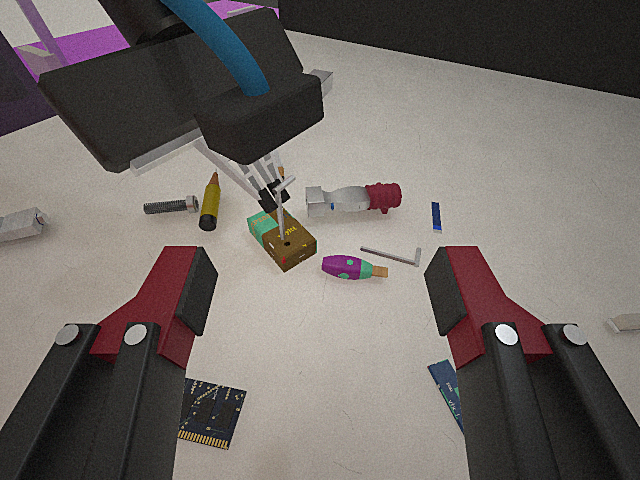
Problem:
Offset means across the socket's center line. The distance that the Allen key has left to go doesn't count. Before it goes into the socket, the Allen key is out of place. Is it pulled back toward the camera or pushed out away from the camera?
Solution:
Pushed out
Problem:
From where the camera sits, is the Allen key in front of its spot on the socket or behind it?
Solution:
behind
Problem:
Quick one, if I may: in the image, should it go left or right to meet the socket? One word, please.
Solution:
right
